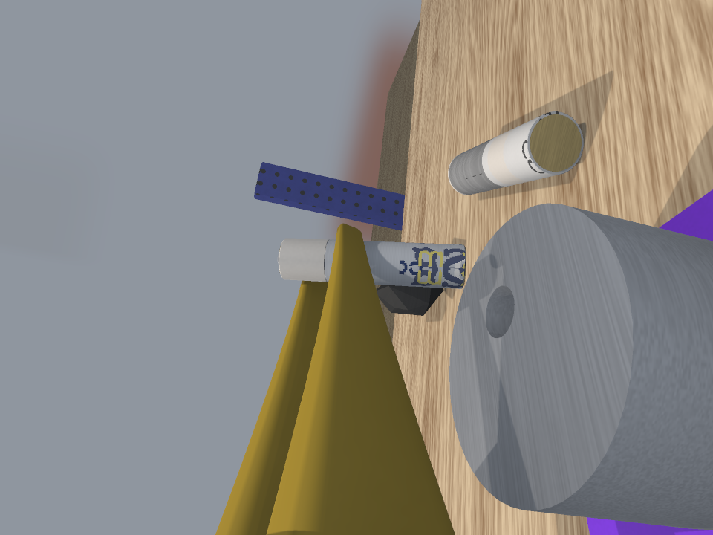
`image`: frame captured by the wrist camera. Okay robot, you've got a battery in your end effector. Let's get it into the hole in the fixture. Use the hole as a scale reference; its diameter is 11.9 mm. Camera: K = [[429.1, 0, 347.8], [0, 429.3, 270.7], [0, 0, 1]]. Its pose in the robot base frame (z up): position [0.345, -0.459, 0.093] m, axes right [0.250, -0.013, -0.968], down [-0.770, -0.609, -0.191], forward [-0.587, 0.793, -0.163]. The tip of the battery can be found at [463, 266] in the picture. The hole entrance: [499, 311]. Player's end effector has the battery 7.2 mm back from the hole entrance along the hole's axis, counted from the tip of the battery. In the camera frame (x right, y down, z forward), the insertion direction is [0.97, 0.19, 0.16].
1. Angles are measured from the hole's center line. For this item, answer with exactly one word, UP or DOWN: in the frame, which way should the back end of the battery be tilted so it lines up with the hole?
UP
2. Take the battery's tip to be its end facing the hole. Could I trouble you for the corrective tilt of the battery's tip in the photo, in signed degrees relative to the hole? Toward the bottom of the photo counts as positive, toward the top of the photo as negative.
+9°
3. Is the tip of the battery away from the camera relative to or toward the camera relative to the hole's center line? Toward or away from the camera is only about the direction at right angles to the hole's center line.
Away
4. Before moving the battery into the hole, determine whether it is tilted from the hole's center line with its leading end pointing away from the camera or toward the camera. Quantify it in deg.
18 deg toward
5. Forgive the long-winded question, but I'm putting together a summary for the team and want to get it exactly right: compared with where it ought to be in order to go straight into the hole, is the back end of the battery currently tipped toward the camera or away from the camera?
Away
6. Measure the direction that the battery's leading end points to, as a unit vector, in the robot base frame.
[0.30, -0.17, -0.94]
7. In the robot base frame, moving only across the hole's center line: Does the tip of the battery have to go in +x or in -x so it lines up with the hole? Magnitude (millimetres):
2.9 mm -x
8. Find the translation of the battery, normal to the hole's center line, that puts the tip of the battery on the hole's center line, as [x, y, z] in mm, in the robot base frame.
[-2.9, -10.6, 0.0]
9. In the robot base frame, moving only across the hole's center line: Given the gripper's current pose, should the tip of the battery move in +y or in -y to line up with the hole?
-y
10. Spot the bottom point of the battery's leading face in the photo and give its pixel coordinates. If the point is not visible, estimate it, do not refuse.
[462, 288]
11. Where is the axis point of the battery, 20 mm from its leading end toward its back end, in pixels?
[379, 263]
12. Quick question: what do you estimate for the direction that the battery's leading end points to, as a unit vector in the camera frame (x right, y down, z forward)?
[0.99, 0.05, -0.15]
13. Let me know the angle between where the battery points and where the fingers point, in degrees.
97
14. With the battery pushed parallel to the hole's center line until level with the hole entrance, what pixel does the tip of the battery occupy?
[491, 272]
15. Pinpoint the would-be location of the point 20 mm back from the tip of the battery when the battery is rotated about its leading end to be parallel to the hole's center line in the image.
[383, 250]
